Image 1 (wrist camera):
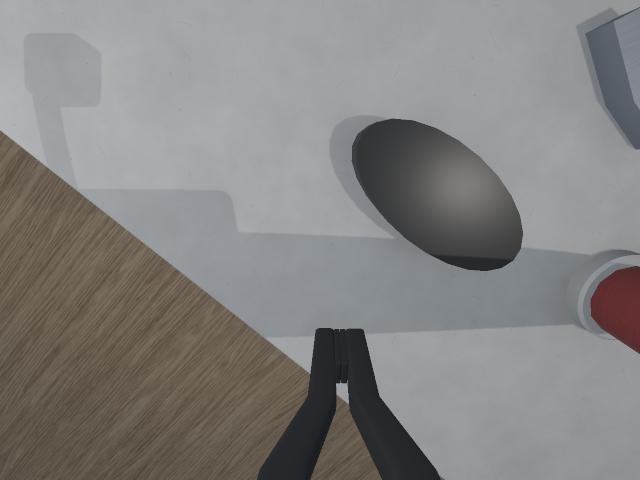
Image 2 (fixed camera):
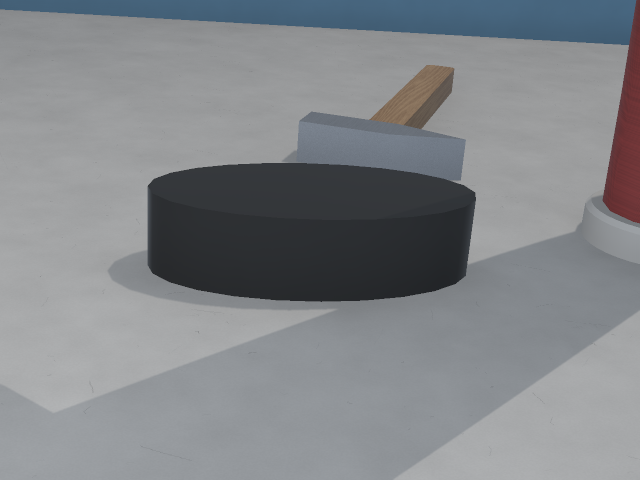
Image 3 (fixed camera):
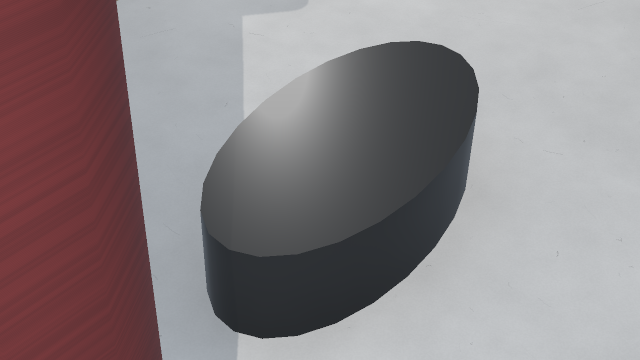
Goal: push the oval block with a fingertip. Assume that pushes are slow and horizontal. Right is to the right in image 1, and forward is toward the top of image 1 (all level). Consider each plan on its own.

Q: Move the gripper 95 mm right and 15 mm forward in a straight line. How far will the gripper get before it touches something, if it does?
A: All the way

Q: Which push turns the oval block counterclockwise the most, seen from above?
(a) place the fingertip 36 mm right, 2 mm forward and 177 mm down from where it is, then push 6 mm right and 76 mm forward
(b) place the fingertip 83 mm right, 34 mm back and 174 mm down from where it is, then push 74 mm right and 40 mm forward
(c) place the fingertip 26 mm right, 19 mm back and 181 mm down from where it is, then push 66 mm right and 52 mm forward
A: (b)

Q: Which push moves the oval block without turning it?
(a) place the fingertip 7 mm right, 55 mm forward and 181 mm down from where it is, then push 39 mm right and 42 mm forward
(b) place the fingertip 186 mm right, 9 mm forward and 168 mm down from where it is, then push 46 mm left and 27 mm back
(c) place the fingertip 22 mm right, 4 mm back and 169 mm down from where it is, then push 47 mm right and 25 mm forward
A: (c)
